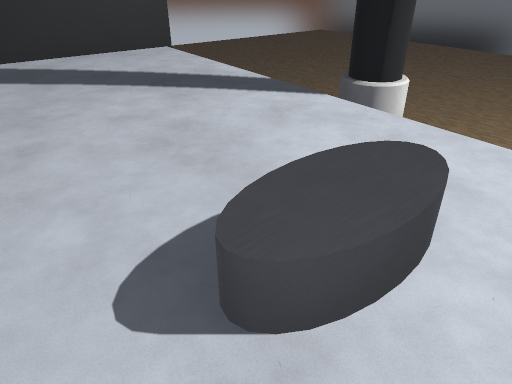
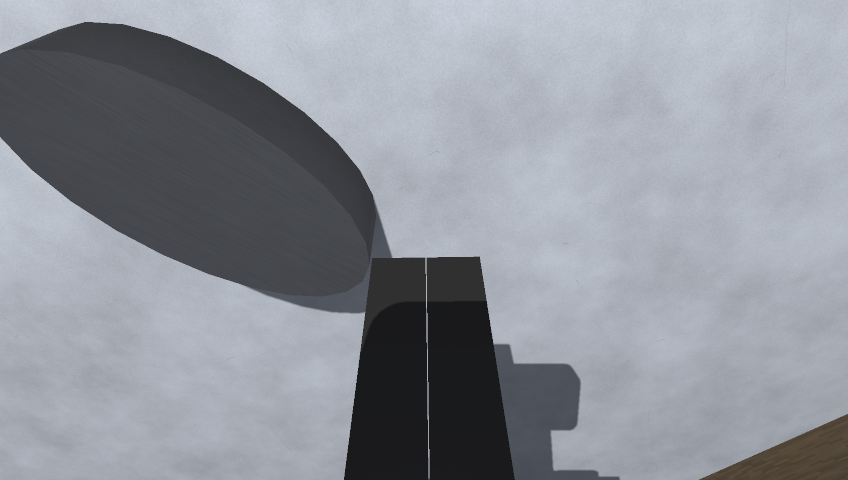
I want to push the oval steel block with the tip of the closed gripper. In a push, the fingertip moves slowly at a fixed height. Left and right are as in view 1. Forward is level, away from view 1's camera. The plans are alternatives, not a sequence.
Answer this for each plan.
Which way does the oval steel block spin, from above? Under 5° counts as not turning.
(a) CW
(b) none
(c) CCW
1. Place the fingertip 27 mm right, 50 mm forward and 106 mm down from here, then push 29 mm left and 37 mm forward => b
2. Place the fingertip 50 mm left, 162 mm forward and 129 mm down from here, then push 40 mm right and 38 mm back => a
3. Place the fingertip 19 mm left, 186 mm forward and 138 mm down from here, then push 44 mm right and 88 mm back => a
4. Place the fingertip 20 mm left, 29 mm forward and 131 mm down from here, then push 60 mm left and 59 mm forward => a
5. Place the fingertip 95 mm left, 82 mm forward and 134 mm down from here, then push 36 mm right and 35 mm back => c
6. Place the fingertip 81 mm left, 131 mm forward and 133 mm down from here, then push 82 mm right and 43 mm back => c
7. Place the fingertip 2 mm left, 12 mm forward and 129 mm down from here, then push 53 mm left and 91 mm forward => a
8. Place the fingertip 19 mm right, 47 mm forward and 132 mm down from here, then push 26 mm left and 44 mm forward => b
